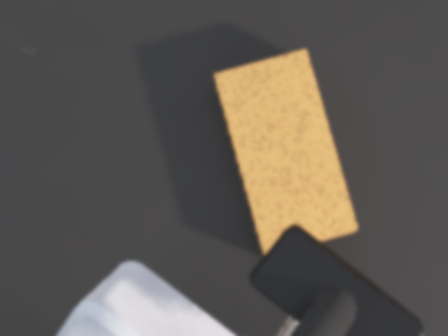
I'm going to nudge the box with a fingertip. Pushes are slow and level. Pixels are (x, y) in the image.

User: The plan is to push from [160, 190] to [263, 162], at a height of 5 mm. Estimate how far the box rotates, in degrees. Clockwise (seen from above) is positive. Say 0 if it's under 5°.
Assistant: 0
